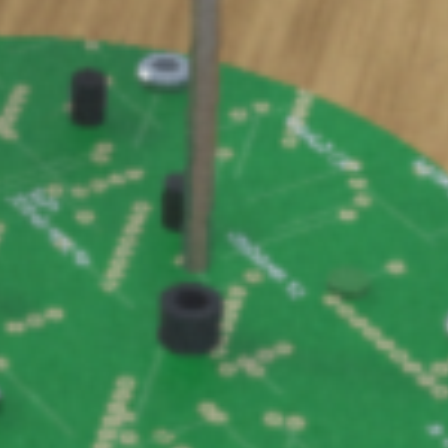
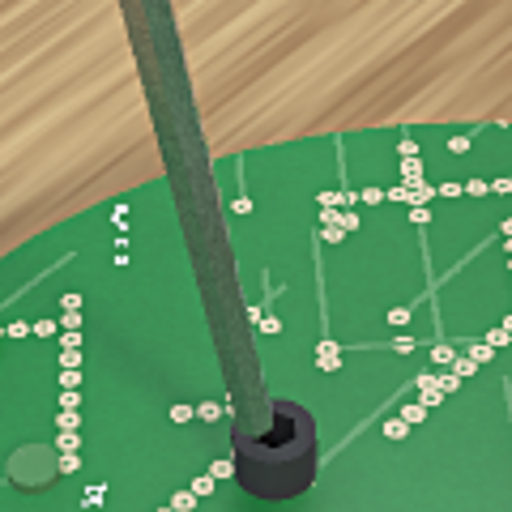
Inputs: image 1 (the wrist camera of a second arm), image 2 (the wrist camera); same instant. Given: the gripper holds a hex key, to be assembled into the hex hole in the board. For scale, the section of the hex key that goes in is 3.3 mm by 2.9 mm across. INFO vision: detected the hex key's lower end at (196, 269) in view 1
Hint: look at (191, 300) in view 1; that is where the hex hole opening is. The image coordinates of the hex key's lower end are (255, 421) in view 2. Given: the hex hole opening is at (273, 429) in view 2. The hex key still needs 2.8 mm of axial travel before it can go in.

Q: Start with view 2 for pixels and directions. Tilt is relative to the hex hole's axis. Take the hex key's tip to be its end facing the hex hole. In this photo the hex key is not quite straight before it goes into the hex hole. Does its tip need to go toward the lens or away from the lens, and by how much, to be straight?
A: Toward the lens, 10°

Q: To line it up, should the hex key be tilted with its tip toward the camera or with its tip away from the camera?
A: Tilt it 10° with its tip toward the camera.

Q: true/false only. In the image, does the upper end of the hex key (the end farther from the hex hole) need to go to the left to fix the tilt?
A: false

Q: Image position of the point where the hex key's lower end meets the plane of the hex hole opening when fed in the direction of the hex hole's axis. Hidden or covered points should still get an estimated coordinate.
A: (256, 444)

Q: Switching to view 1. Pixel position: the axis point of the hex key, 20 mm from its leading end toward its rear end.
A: (203, 94)

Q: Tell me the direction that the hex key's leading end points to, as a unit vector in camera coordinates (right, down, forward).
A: [-0.01, 0.93, 0.38]

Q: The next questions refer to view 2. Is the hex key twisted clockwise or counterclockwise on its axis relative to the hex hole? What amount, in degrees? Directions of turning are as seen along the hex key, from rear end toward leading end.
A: Hard to tell from this view: probably between 5 deg clockwise and 29 deg counterclockwise. A closer look or another angle would help.

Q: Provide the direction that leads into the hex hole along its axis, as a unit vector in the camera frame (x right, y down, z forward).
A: [0.12, 0.66, 0.74]

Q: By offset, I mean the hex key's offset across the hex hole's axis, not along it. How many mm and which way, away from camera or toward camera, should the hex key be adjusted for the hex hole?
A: 1 mm away from the camera.

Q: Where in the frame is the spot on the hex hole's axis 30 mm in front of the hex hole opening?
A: (262, 146)

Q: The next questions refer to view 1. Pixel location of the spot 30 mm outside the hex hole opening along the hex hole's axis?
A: (201, 60)

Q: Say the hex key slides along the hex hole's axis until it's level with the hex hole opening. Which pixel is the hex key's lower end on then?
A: (195, 290)

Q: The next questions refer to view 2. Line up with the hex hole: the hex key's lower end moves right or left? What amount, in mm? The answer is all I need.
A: 1 mm right

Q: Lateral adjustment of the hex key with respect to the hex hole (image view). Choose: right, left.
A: Right

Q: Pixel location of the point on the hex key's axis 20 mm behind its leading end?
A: (217, 276)
